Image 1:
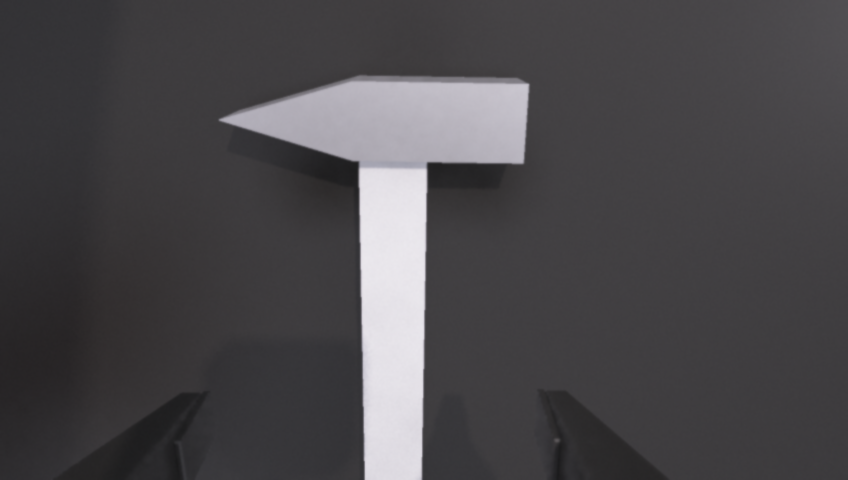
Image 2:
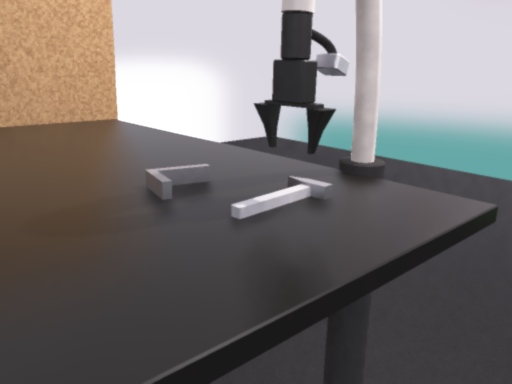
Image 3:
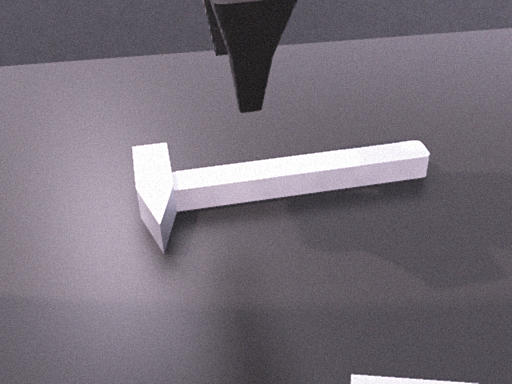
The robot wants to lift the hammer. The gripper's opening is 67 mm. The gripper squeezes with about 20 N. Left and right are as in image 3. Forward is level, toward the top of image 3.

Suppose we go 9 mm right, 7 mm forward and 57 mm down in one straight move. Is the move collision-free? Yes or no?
Yes
